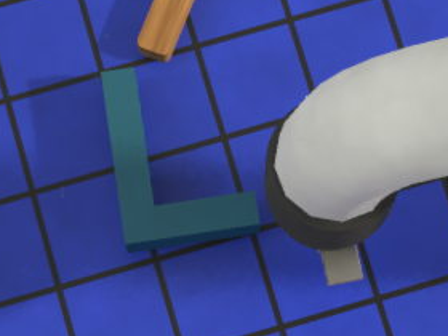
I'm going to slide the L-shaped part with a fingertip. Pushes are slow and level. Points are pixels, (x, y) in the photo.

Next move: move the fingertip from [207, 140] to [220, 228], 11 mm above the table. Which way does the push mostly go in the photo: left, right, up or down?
down

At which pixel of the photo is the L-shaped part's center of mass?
[158, 181]

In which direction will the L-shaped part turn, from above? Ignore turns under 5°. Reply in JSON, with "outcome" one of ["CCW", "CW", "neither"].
{"outcome": "CW"}
